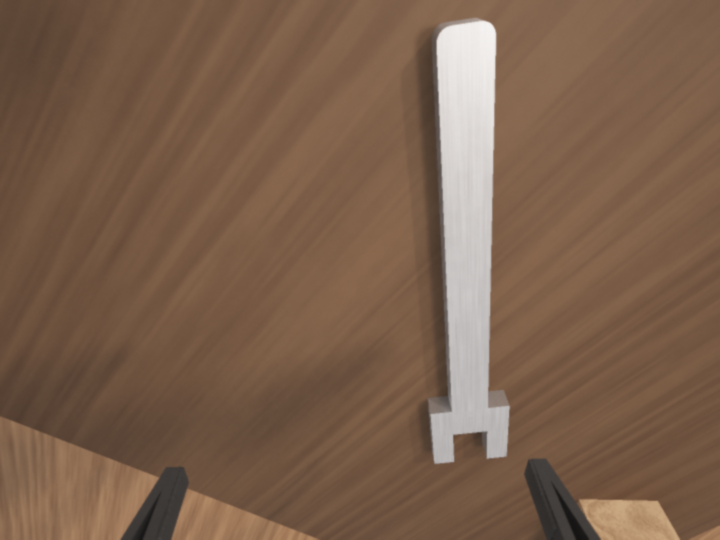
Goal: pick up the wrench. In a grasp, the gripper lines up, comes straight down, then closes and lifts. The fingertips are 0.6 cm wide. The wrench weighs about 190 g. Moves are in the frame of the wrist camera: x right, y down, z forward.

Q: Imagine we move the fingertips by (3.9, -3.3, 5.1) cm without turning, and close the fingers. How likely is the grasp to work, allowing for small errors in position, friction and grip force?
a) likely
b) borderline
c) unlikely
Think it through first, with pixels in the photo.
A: Open fingertips: (350, 318) and (585, 314)
Their height above the table: 0.4 cm
Way in: clear.
The fingers overlap it by 0.4 cm from their tips.
Width at the pads: 1.4 cm
Once gripped, the pads press on it about 5° from head-on.
Weight: about 190 g
Center of mass: (466, 316), 0.0 cm horizontally from the middle of where it's gripped
The pads can hold that.
Answer: a

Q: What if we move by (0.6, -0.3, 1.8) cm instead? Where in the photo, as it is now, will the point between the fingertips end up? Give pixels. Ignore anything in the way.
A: (378, 431)

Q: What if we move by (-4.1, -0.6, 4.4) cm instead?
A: (238, 396)

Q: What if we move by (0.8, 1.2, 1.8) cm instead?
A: (384, 484)

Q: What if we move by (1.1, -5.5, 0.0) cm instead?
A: (403, 247)

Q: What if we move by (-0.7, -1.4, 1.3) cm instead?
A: (331, 398)
